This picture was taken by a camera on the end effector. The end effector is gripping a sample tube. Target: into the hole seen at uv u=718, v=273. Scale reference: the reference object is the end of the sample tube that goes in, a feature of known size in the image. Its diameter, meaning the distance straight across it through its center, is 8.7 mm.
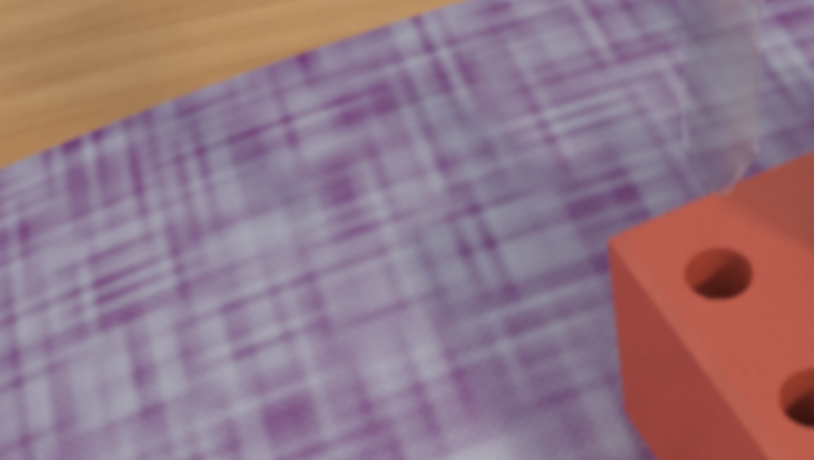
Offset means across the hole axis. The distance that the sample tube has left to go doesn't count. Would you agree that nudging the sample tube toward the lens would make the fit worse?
Yes
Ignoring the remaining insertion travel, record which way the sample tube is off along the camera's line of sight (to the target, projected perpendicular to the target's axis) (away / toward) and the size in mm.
Toward, 10.5 mm
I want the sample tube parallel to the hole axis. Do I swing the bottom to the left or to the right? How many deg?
left, 0.2 degrees
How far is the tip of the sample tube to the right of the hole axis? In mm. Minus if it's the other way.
0.3
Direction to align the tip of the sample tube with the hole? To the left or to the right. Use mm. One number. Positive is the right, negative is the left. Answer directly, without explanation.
-0.3
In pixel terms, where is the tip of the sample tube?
(721, 189)
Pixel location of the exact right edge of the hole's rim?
(753, 273)
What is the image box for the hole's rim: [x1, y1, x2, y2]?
[684, 247, 753, 300]
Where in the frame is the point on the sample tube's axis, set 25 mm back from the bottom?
(721, 38)
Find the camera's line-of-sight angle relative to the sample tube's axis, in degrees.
43.3 degrees
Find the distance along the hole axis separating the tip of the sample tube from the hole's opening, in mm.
29.0 mm
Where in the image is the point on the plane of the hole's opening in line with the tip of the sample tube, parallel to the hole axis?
(720, 329)
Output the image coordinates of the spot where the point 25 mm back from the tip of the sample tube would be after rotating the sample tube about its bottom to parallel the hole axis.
(722, 37)
